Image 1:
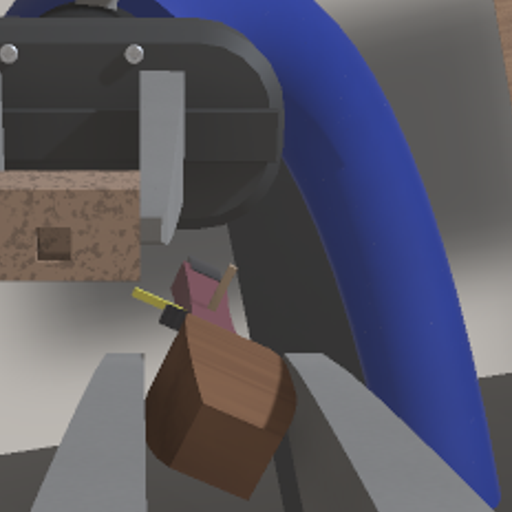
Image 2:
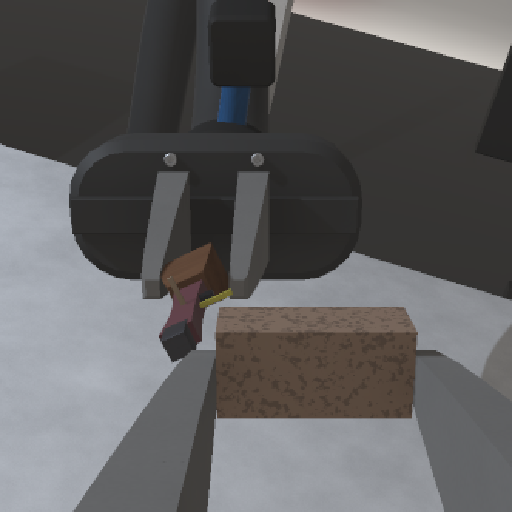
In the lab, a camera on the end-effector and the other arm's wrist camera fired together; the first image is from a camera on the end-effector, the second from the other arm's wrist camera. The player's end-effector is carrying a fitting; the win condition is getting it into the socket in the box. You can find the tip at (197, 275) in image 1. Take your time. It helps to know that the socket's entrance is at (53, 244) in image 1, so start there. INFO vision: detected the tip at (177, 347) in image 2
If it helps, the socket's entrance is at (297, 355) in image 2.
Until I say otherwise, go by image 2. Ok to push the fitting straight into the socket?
Not yet. Roll the fitting 25° counterclockwise, as seen from its tail end. Shift the fitting 25.8 mm right and 4.9 mm towards the camera. Then guide it straight in.

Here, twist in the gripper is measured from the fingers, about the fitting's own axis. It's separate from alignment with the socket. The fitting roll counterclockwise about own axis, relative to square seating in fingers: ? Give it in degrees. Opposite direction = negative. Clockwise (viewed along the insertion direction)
-25
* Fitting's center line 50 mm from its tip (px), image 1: (213, 378)
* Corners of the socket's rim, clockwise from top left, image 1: (36, 228), (70, 228), (70, 260), (37, 260)
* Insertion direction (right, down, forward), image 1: [-0.01, -0.35, 0.94]
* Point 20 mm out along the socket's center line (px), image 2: (294, 324)
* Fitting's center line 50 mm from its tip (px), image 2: (195, 286)
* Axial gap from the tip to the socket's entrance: 11.6 mm
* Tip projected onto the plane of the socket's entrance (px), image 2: (172, 366)
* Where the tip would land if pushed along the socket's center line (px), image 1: (194, 257)

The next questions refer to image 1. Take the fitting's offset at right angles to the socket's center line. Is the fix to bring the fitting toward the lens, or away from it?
Toward the lens, 1.1 mm.

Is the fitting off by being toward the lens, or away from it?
Away from the lens, 1.1 mm.
